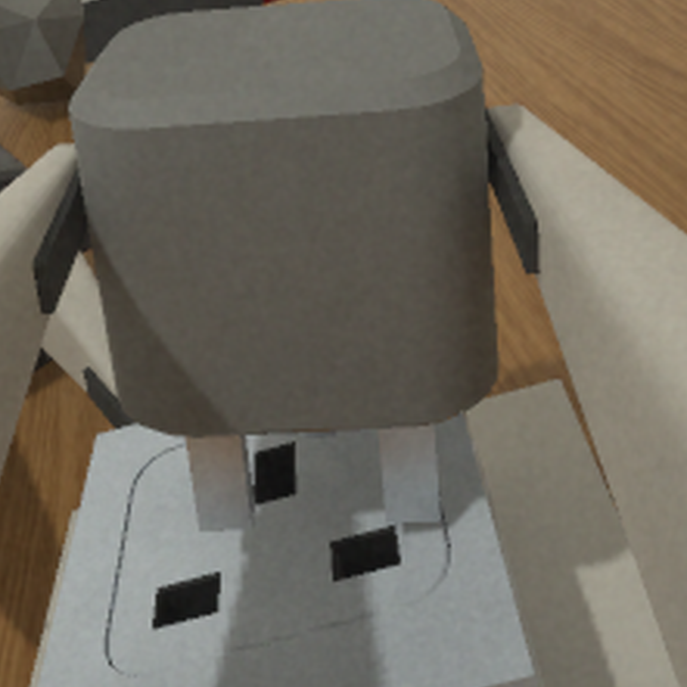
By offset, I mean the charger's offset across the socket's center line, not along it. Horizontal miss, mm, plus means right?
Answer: 7.9 mm
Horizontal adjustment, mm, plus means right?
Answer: -7.9 mm
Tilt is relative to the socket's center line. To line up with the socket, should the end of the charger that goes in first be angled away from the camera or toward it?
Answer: toward
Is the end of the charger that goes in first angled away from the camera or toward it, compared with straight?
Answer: away
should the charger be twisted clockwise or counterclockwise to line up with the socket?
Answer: counterclockwise
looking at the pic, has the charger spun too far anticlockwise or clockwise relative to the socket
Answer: clockwise
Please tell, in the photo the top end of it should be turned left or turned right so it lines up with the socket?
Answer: left
